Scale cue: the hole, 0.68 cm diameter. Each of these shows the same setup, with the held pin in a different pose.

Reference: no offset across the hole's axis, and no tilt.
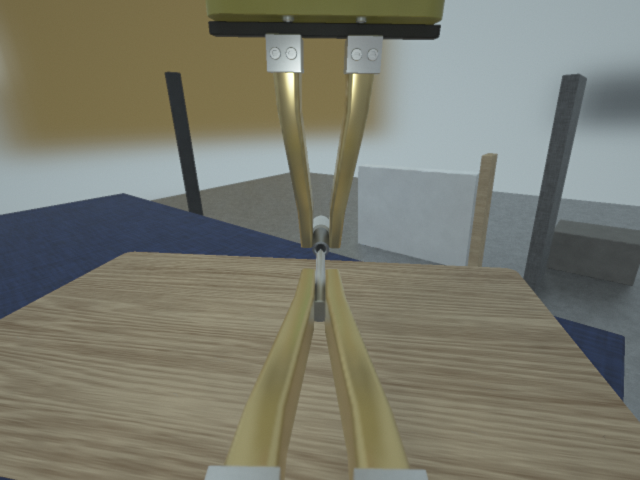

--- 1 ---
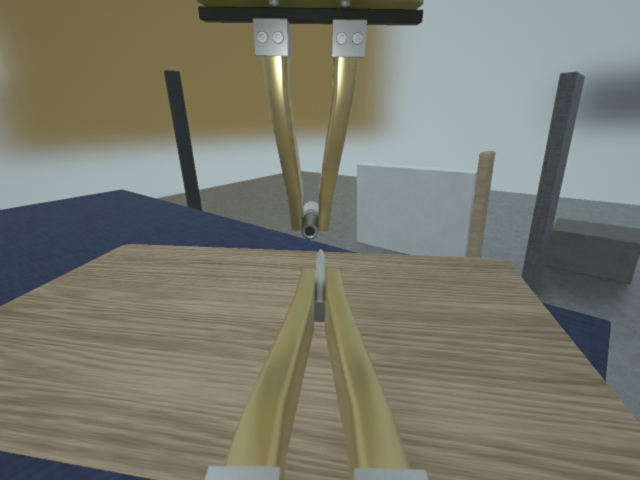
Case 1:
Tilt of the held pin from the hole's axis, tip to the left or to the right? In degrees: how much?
0°
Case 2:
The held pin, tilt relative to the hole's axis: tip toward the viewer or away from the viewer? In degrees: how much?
0°
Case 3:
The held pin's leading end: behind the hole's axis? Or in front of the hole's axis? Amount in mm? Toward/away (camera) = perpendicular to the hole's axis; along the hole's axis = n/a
Behind, 7.6 mm
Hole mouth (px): (309, 232)
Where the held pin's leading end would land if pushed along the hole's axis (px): (320, 243)
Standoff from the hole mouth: 9.7 mm

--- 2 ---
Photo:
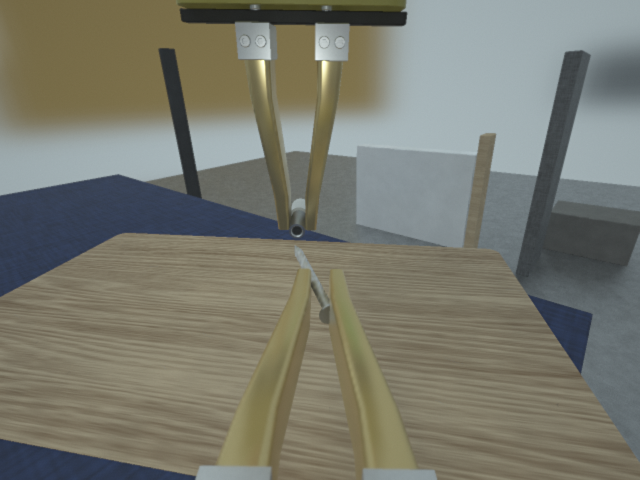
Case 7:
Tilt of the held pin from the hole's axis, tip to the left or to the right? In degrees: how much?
Left, 19°
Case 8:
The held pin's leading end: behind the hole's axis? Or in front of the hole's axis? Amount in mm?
Behind, 1.7 mm
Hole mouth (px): (296, 231)
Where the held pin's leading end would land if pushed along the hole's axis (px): (297, 233)
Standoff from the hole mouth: 16.9 mm

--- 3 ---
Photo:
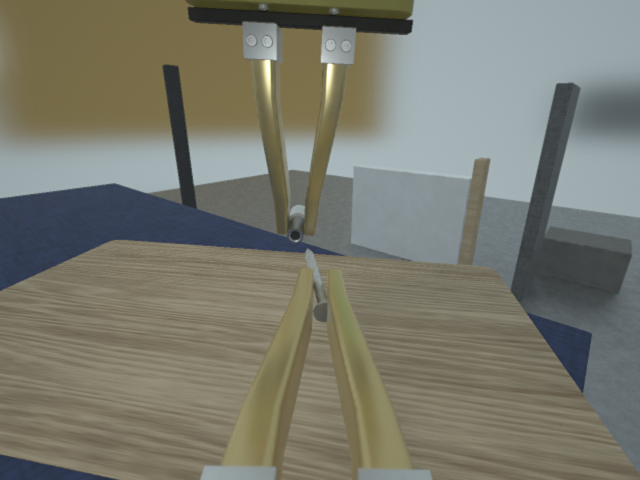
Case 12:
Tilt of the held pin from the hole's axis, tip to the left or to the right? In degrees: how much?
Left, 10°
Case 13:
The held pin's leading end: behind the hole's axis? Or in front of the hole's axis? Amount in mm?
Behind, 3.5 mm
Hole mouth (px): (295, 236)
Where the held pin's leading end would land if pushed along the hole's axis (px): (308, 242)
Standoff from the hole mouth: 9.0 mm

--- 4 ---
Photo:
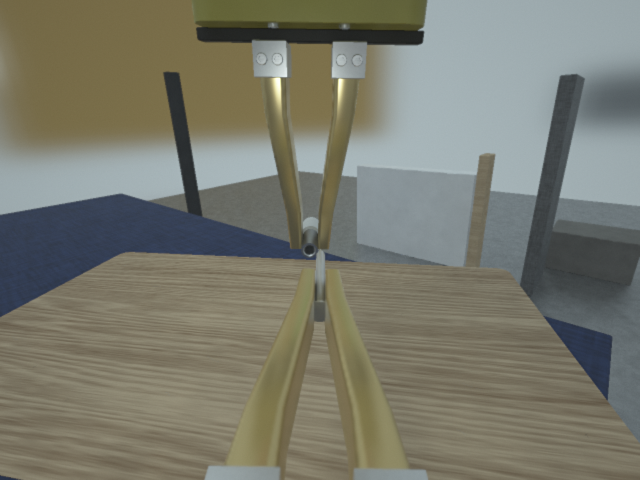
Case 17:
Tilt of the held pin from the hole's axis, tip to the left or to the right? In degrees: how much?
0°
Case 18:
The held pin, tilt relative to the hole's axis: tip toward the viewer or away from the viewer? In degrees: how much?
0°
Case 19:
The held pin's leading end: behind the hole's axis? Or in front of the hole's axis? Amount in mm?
In front, 2.6 mm
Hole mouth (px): (309, 250)
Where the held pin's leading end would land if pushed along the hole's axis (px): (320, 247)
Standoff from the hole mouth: 2.9 mm

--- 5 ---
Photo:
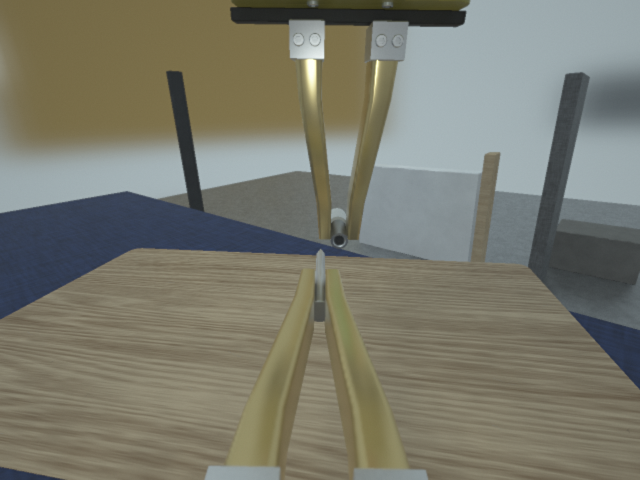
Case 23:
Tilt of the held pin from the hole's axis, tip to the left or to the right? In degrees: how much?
0°
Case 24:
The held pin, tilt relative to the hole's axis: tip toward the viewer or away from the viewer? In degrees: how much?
0°
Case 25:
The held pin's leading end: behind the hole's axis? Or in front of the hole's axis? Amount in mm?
Behind, 5.3 mm
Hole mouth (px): (339, 241)
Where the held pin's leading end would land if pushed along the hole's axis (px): (320, 249)
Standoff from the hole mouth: 0.2 mm

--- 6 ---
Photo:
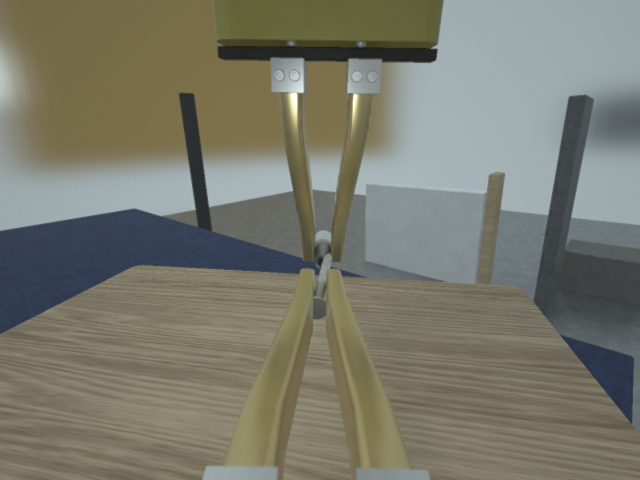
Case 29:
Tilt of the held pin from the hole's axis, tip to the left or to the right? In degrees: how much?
Right, 5°
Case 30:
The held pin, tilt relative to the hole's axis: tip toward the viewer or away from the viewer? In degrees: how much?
Away, 1°
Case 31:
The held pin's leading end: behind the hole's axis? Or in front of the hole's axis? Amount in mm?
In front, 7.0 mm
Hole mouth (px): (322, 263)
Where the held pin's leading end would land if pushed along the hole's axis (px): (329, 253)
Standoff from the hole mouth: 0.2 mm
